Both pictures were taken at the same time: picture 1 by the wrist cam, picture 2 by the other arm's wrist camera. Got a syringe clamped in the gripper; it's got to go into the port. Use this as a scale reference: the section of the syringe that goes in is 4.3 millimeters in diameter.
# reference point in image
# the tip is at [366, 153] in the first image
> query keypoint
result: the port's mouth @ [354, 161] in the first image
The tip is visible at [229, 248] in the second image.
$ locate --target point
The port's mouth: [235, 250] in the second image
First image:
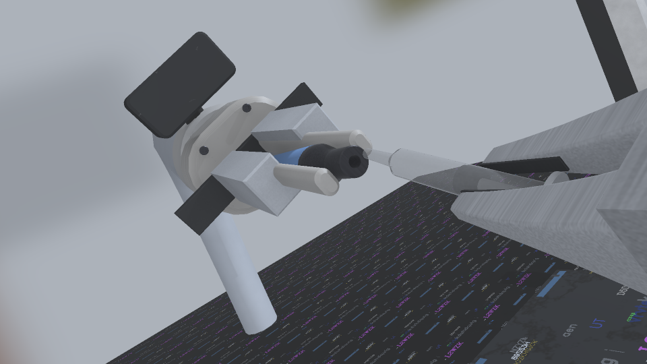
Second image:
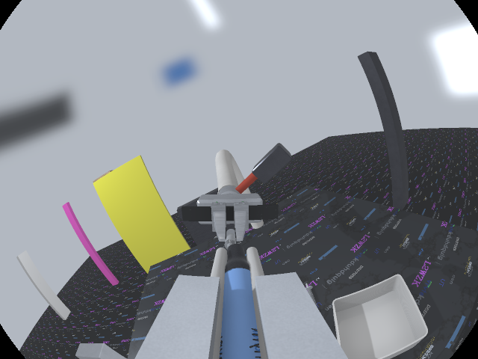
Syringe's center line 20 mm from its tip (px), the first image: [410, 165]
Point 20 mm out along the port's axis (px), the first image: [385, 157]
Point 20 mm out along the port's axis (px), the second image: [234, 236]
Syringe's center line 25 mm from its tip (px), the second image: [230, 243]
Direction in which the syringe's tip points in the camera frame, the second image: [0.02, -0.22, -0.98]
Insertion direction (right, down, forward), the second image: [0.05, 0.14, -0.99]
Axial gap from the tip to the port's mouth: 3 mm
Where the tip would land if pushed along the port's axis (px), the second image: [229, 250]
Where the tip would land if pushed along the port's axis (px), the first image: [362, 154]
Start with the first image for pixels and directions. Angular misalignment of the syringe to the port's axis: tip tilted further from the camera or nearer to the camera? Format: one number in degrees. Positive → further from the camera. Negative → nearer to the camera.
-12.1
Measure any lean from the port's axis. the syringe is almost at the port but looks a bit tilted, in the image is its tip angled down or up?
its tip is angled up.
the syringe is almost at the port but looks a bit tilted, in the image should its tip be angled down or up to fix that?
its tip should be angled down.
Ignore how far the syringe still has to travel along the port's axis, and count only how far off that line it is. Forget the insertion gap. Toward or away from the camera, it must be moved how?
Toward the camera
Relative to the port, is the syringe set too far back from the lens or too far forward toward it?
Too far back from the lens, 3 mm.
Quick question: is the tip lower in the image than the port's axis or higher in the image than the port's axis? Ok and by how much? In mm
Higher, 2 mm
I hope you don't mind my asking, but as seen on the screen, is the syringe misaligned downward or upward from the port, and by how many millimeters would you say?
Upward, 2 mm
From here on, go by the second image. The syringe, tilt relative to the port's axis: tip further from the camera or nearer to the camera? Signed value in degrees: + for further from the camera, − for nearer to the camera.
-20.8
